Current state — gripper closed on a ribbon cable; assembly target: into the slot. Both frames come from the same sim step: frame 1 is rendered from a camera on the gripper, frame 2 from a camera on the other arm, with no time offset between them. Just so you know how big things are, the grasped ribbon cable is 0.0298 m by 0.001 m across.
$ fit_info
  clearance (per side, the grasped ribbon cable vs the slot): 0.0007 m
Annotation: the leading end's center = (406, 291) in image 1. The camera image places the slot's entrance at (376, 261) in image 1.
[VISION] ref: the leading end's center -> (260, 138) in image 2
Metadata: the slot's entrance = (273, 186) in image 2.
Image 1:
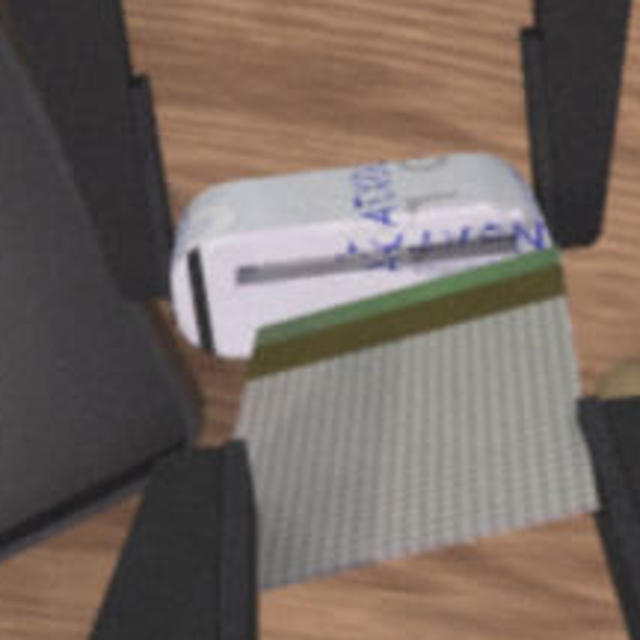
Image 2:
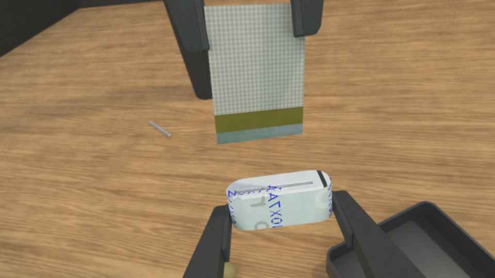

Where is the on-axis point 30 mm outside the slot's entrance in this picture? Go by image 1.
(396, 399)
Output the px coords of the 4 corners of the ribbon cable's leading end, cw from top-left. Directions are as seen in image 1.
(259, 327), (555, 245), (558, 254), (263, 336)
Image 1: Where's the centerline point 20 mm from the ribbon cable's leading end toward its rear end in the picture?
(401, 400)
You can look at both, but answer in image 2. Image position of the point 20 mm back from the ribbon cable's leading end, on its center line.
(258, 79)
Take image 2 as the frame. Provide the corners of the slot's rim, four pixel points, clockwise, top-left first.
(235, 190), (311, 180), (312, 183), (235, 193)
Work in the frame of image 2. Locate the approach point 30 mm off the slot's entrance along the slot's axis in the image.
(264, 116)
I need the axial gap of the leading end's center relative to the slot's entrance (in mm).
25
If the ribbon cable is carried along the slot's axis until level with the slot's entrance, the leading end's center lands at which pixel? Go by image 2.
(269, 199)
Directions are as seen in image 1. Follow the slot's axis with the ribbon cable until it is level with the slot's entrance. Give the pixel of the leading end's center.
(388, 190)
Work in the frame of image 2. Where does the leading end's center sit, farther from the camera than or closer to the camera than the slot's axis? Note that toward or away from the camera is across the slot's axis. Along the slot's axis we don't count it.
Closer
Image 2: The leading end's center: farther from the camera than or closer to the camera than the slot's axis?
Closer
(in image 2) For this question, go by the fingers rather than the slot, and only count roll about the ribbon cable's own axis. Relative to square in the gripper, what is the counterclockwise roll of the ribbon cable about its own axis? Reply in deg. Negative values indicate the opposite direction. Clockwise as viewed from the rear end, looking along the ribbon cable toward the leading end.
12
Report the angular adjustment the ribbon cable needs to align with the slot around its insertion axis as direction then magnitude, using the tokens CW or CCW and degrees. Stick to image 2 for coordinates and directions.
CW 12
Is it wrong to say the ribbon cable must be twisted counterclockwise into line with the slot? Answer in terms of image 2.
Yes
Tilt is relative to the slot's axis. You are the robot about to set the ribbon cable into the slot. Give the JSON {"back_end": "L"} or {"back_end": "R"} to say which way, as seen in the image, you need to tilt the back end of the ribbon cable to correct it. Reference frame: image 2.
{"back_end": "L"}
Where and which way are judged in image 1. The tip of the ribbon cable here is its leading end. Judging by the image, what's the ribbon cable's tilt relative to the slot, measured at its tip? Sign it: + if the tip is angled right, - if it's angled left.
6°
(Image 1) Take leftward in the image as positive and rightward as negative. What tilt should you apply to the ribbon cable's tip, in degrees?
6°
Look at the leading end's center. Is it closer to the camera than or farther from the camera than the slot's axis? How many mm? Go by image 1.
8 mm closer
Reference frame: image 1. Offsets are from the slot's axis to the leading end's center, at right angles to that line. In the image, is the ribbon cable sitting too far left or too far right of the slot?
Right
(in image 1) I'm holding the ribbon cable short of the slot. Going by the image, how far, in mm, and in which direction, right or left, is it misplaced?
3 mm, right
